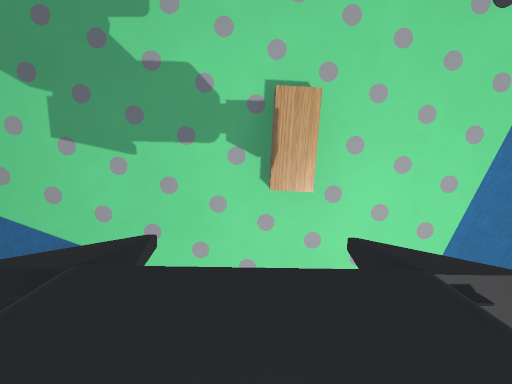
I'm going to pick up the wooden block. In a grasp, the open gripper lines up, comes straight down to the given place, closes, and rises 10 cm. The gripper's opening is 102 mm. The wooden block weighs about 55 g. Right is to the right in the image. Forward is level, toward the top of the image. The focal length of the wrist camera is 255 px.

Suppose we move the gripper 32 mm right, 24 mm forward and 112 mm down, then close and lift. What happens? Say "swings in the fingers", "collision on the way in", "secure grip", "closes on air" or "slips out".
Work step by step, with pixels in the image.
Open fingertips: (233, 175) and (340, 177)
Their height above the table: 14 mm
Way in: clear.
The fingers overlap it by 10 mm from their tips.
Width at the pads: 40 mm
Once gripped, the pads press on it about 5° from head-on.
Weight: about 55 g
Center of mass: (293, 140), 34 mm horizontally from the middle of where it's gripped
The pads can hold that.
Answer: secure grip

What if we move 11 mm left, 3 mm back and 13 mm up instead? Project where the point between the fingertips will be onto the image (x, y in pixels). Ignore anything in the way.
(228, 257)

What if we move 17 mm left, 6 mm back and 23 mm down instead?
(225, 239)

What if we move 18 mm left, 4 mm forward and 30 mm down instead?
(225, 219)

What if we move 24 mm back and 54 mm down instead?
(252, 247)

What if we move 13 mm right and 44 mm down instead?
(270, 219)

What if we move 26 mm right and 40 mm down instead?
(290, 221)

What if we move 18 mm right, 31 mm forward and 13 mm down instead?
(284, 182)

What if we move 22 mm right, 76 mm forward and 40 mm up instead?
(316, 67)
